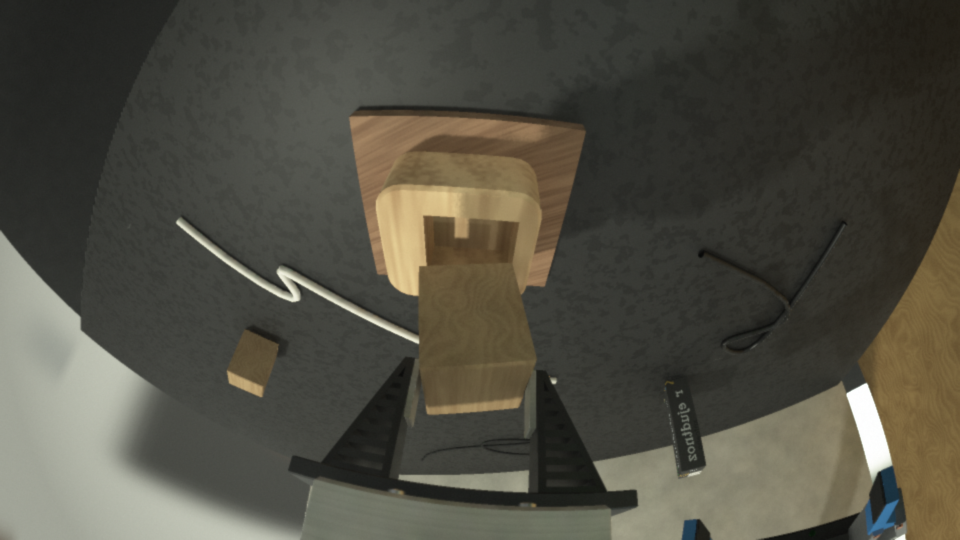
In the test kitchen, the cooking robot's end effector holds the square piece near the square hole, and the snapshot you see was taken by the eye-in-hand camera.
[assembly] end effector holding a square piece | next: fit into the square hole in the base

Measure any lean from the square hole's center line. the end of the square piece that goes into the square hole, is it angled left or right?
left
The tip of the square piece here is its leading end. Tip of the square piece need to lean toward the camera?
Yes
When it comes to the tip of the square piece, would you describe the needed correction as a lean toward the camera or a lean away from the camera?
Toward
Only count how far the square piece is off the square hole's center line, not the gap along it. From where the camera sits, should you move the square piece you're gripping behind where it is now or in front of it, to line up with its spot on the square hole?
In front
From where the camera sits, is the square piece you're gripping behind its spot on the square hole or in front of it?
Behind
